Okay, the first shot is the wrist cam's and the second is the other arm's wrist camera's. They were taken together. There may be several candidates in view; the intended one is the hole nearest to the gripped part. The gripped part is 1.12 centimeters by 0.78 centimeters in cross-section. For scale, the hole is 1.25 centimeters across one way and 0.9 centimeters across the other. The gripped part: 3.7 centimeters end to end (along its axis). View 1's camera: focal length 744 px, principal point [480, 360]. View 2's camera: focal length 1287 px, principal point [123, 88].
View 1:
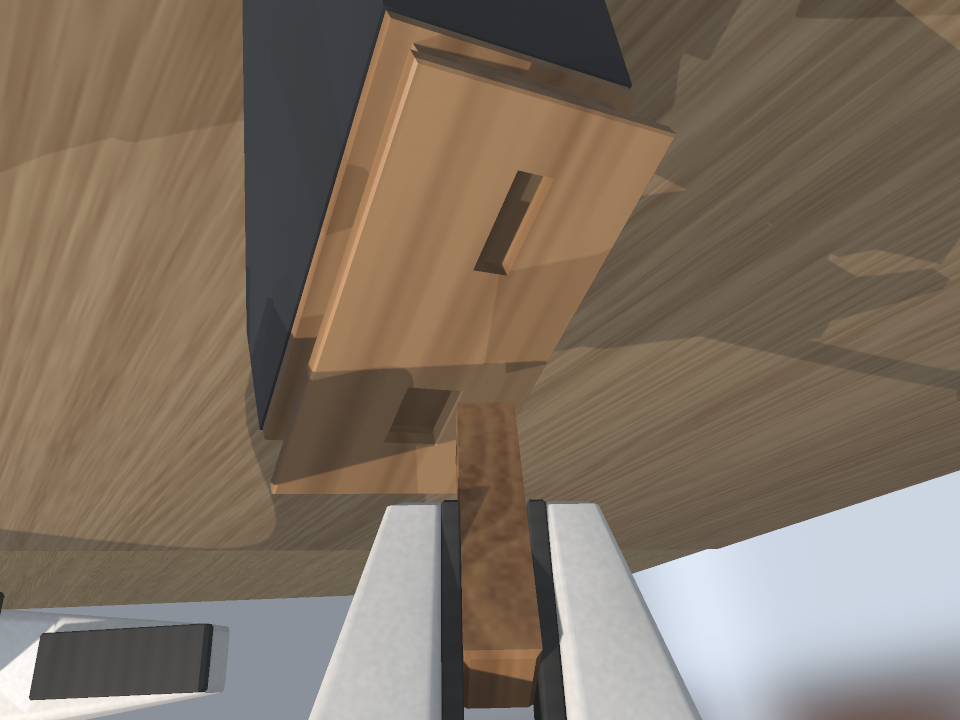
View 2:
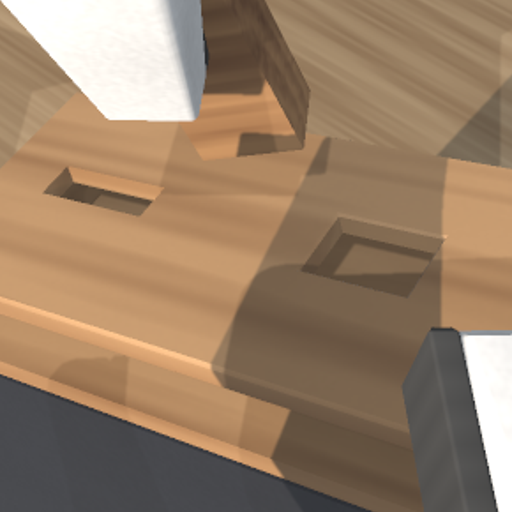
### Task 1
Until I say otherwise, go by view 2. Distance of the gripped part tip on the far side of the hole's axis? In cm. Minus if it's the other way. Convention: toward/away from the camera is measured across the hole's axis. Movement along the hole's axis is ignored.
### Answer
0.8
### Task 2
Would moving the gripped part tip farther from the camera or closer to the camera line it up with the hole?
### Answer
Closer
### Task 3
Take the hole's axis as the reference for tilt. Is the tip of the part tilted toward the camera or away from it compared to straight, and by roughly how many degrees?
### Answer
Away from the camera, 13°
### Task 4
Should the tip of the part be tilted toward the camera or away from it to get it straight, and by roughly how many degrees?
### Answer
Toward the camera, 13°
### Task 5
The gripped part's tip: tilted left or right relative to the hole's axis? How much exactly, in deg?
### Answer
9 degrees right
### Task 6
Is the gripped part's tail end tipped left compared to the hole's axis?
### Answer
Yes
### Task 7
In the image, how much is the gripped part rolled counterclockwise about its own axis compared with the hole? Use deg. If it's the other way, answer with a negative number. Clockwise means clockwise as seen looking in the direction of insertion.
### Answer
20
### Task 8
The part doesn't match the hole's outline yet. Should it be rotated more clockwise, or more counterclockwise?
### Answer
It should be rotated more clockwise.
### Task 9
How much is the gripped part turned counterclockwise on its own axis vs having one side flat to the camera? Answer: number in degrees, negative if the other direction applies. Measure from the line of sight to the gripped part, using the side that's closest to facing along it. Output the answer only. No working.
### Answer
-29
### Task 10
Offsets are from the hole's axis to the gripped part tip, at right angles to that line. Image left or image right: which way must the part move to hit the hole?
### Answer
Image right
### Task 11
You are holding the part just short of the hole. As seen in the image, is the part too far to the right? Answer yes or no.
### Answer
No
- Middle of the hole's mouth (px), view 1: [422, 418]
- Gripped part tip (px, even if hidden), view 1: [483, 428]
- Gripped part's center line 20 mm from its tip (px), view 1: [491, 545]
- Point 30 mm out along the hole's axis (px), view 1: [478, 581]
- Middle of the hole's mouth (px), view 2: [370, 253]
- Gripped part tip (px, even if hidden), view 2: [258, 129]
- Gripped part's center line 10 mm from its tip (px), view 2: [225, 70]
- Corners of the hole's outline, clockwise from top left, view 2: [338, 214], [443, 237], [406, 295], [299, 268]
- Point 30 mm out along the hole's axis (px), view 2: [314, 16]
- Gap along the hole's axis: 1.3 cm
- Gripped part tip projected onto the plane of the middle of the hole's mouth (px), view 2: [284, 221]
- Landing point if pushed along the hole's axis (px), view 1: [457, 366]
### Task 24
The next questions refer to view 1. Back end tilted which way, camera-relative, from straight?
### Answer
Toward the camera.
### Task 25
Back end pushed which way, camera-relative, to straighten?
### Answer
Away from the camera.
